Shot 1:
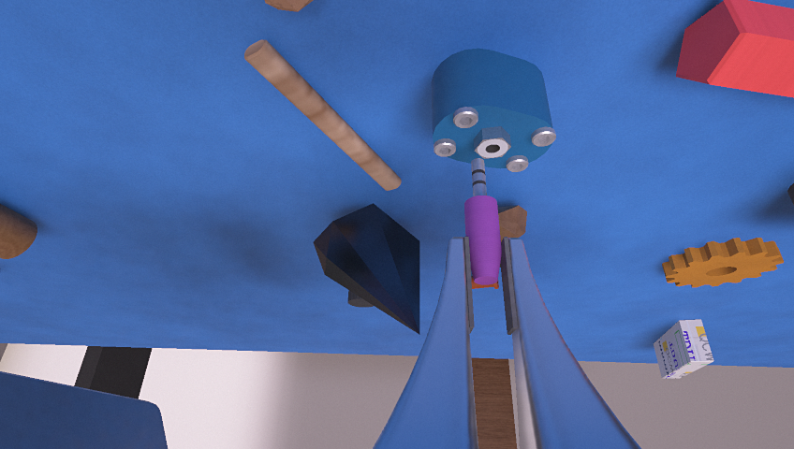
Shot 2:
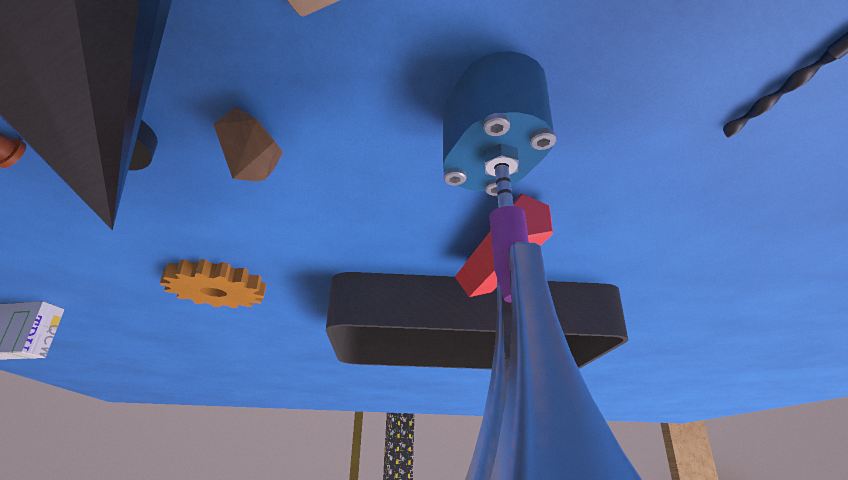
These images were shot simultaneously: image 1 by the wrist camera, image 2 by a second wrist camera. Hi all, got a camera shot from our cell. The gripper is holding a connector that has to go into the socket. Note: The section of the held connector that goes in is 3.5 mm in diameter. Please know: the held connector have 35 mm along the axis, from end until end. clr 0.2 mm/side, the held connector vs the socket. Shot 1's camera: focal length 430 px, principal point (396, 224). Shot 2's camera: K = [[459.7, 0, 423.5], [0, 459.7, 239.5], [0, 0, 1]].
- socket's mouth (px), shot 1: (492, 148)
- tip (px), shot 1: (477, 160)
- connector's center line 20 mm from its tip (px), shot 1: (482, 224)
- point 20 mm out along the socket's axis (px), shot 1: (499, 212)
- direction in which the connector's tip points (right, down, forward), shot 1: [0.04, -0.87, 0.49]
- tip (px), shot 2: (501, 167)
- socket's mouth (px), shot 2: (501, 167)
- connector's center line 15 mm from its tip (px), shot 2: (507, 218)
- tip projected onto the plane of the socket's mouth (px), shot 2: (500, 157)
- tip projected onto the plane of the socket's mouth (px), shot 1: (476, 150)
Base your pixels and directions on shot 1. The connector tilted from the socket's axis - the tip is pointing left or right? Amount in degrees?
0°
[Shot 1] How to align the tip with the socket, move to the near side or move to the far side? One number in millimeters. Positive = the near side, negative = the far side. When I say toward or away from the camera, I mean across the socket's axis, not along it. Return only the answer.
+0.1
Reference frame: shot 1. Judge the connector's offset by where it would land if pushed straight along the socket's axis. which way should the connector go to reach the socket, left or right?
right
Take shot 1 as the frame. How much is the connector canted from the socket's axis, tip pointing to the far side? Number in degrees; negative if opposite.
+2
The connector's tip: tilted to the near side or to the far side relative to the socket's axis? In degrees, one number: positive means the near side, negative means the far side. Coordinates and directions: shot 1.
-2
